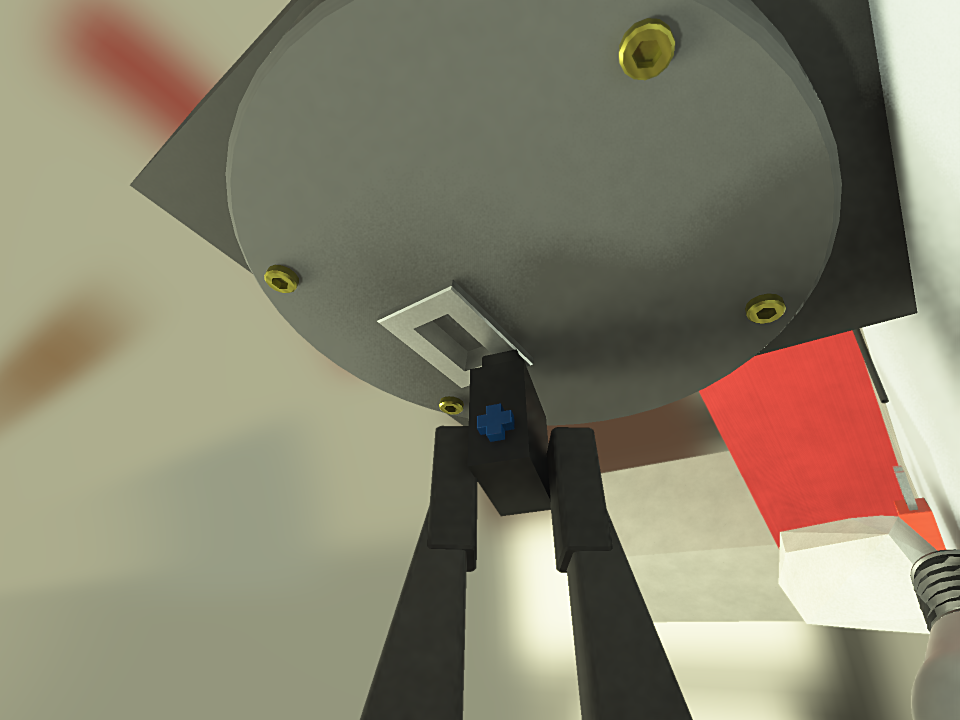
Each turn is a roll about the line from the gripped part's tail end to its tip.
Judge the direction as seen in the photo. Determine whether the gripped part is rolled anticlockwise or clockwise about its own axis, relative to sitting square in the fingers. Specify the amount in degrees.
18° anticlockwise
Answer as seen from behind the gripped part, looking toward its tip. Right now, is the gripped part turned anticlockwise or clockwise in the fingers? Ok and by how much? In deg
18° anticlockwise
